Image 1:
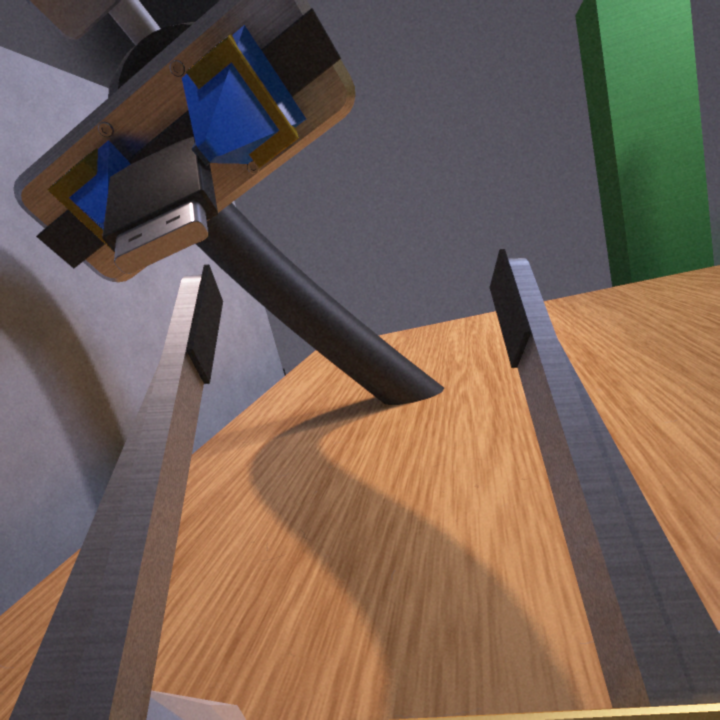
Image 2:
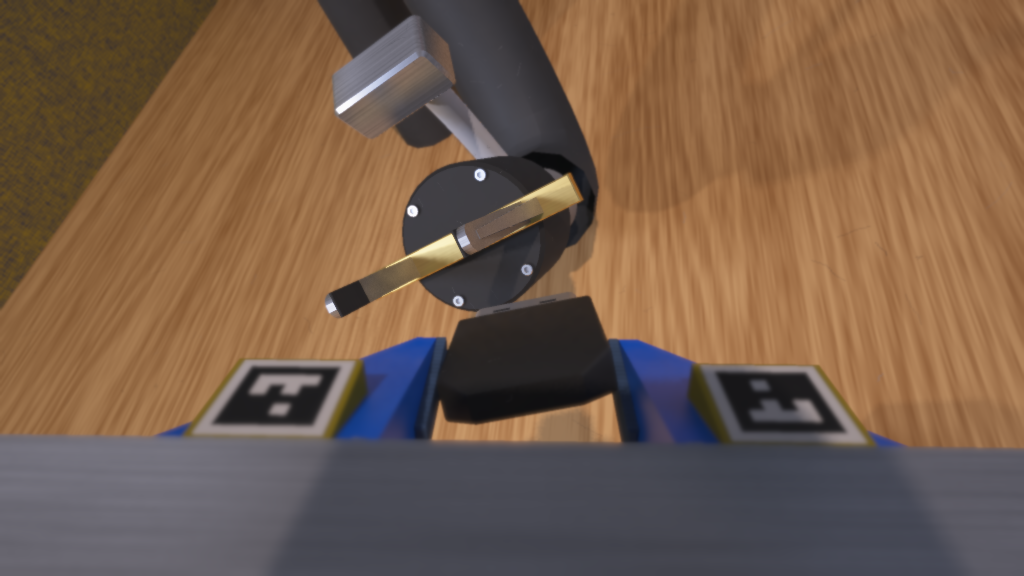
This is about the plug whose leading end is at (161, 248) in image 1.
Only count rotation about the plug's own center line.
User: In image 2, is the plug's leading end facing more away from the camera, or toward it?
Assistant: Away

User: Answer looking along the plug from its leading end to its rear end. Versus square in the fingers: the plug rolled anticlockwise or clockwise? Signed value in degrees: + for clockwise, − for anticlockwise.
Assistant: 12

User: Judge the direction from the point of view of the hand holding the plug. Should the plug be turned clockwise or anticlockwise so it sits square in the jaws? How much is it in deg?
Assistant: Clockwise, 12 deg
